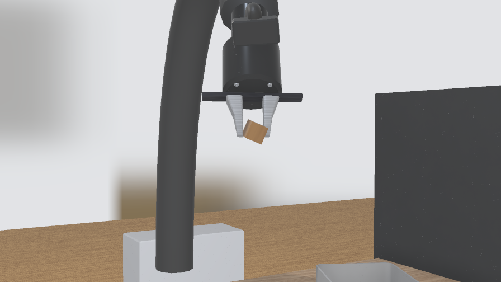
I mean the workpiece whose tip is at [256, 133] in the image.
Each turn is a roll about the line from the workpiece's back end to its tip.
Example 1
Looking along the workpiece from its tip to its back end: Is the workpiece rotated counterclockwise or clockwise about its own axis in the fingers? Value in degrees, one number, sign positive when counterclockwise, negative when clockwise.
-23
